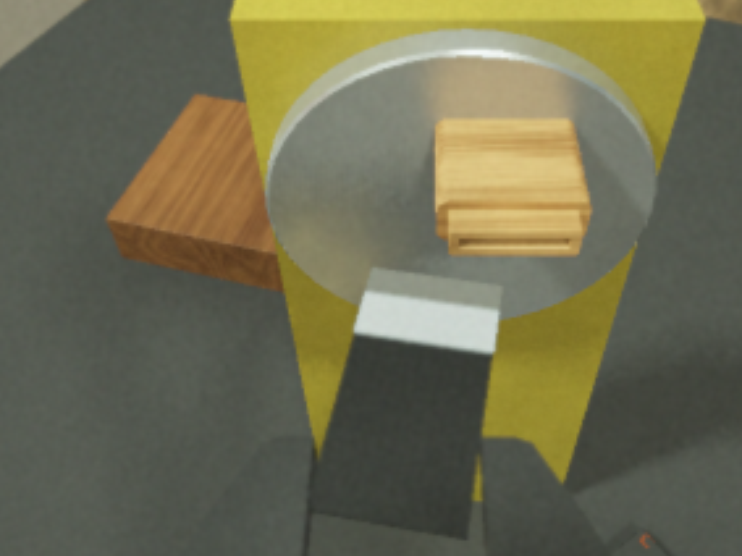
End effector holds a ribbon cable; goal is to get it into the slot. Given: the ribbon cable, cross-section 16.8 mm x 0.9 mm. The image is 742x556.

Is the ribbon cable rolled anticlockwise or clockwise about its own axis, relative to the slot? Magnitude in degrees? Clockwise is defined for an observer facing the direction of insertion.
0°
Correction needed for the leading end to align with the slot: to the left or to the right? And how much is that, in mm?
right, 12 mm
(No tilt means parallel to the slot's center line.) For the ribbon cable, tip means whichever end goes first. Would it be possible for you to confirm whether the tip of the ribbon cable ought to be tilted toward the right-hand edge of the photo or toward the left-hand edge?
It ought to be tilted toward the left-hand edge.
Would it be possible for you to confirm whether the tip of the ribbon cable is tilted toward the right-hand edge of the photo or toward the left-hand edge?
It is tilted toward the right-hand edge.
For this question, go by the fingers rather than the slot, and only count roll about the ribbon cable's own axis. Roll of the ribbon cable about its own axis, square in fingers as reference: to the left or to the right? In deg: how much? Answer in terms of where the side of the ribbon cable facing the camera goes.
0°
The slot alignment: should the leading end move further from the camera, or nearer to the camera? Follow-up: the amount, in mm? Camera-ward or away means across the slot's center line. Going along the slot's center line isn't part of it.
further, 21 mm
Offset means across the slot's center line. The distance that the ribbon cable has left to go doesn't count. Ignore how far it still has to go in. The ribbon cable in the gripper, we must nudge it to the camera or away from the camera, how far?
Away from the camera, 21 mm.
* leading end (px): (436,278)
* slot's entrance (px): (515,243)
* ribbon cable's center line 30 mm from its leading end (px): (388,505)
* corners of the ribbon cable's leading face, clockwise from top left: (372,267), (502,286), (502,290), (372,271)
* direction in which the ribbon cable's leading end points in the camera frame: [0.18, -0.73, 0.66]
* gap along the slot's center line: 23 mm
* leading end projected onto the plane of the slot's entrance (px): (434,155)
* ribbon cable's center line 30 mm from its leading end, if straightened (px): (441,509)
